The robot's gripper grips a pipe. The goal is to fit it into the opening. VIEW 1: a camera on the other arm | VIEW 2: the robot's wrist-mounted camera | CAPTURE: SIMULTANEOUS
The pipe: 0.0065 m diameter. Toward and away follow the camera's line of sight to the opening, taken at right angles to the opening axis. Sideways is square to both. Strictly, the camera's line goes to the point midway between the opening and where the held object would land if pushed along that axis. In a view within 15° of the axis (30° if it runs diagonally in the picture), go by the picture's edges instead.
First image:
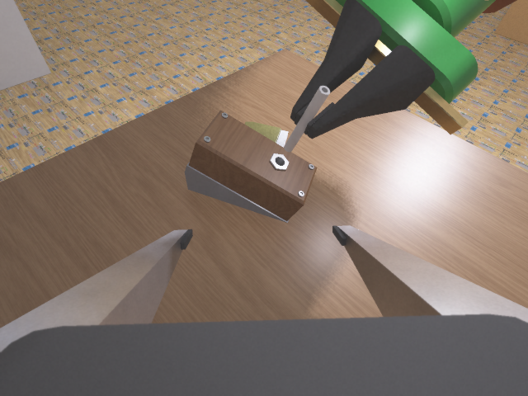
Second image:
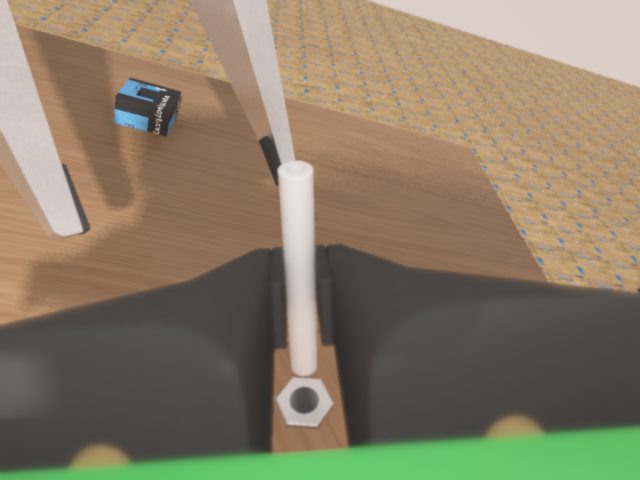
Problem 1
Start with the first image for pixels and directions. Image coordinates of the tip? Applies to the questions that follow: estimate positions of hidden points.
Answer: [288, 148]
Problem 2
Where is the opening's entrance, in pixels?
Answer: [279, 161]
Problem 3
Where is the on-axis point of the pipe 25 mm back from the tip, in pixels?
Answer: [302, 125]
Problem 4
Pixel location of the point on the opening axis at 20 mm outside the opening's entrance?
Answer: [292, 144]
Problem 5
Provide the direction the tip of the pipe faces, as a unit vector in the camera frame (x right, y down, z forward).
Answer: [-0.27, 0.42, 0.87]
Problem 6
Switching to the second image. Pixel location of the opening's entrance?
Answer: [304, 399]
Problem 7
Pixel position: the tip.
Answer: [304, 365]
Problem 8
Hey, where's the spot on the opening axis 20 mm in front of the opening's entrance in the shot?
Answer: [301, 359]
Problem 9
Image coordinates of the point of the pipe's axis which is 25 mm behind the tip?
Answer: [300, 291]
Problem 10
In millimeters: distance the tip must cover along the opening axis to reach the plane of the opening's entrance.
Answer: 16 mm
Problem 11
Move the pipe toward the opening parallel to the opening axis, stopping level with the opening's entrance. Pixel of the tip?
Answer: [306, 397]
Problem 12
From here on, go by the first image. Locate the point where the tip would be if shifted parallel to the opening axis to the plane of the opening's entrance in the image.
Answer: [278, 161]
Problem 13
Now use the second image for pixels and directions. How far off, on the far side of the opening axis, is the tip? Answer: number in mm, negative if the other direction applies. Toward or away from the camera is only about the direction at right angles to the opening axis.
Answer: 1
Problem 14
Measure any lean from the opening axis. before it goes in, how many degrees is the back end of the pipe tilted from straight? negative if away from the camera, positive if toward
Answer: -8°
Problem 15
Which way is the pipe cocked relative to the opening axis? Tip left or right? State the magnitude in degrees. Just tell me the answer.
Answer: 1° left
